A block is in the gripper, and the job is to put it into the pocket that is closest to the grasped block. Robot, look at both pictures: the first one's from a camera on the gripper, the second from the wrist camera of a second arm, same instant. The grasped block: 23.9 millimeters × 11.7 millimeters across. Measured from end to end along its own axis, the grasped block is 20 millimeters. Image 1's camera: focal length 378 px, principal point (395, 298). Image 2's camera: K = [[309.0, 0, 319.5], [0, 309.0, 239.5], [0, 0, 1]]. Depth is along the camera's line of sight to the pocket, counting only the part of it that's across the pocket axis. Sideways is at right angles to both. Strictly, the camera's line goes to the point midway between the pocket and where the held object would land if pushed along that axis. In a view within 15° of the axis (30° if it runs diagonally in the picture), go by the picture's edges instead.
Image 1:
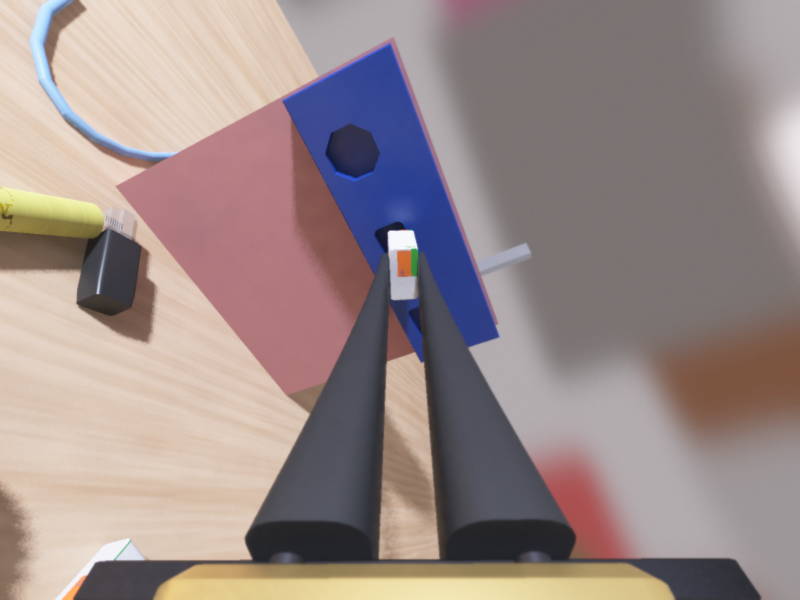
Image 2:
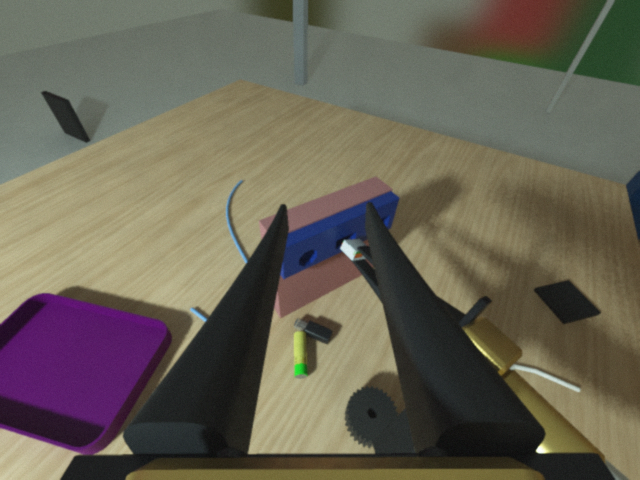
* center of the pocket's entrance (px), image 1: (398, 250)
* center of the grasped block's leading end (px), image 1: (401, 255)
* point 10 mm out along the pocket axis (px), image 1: (398, 259)
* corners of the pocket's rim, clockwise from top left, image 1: (372, 231), (401, 219), (422, 267), (395, 278)
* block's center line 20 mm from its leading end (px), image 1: (403, 274)
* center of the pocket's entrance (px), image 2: (345, 240)
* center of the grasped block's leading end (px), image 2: (349, 243)
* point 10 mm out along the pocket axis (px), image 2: (351, 246)
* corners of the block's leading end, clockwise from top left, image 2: (343, 240), (359, 238), (355, 247), (339, 249)
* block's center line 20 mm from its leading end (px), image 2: (361, 255)
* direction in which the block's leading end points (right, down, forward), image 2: [-0.55, -0.58, 0.60]
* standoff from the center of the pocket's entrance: 7 mm
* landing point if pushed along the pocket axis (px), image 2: (346, 239)
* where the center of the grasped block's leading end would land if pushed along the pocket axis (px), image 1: (401, 249)
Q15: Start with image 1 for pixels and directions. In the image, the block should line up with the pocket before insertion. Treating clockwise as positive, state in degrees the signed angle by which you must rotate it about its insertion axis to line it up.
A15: -22°
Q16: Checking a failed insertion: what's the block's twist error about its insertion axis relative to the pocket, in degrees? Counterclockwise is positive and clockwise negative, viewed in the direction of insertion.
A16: -22°
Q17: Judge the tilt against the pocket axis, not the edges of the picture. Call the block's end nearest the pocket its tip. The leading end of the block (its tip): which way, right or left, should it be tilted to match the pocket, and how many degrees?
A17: Right, 3°
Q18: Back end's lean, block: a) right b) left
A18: a
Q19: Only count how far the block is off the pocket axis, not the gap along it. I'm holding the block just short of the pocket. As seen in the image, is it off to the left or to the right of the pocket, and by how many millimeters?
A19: To the right, 1 mm
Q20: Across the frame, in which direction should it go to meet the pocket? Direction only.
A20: left
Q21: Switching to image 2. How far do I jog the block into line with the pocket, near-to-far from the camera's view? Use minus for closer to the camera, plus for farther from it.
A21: +1 mm
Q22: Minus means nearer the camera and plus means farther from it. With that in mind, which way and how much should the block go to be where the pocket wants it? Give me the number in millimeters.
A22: +1 mm
